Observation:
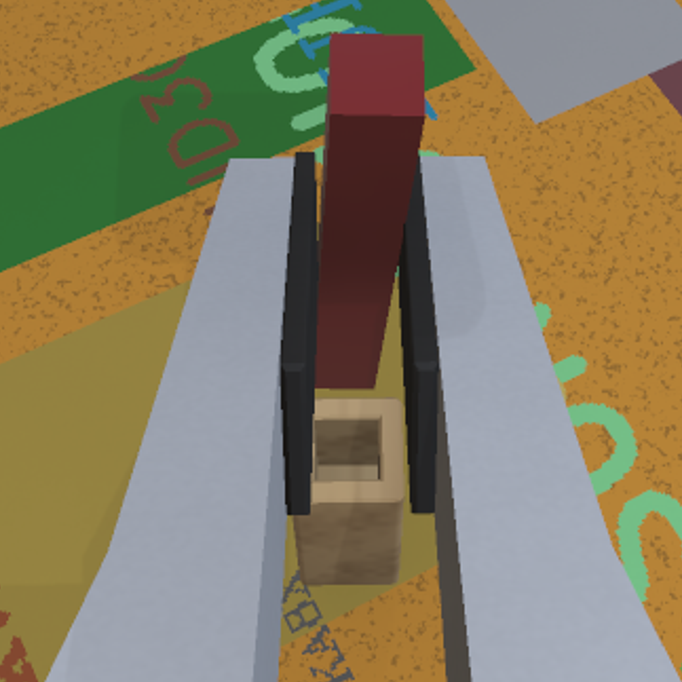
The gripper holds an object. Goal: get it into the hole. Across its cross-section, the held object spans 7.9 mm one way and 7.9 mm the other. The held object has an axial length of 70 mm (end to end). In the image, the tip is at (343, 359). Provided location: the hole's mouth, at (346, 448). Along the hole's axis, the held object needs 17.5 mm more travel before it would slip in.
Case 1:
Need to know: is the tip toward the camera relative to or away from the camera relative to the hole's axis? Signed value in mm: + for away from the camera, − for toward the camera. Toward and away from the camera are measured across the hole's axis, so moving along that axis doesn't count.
4.7
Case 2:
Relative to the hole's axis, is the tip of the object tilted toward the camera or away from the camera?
away
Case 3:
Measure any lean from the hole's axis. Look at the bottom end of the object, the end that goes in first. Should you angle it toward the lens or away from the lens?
toward
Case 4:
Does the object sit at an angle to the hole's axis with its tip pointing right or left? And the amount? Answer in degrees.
3° left
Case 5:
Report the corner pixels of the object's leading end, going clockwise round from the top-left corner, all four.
(313, 330), (373, 331), (374, 389), (312, 388)
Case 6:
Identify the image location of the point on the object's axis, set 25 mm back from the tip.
(352, 284)
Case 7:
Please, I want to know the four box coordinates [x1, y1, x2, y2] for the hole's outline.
[313, 417, 379, 479]
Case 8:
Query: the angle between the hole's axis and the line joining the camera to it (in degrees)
23
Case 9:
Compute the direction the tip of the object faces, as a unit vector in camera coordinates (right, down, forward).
[-0.07, 0.42, 0.91]
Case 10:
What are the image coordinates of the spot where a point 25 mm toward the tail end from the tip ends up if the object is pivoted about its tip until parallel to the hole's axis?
(340, 260)
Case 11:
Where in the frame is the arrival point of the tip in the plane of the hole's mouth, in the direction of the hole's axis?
(345, 417)
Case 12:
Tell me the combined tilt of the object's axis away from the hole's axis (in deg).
8
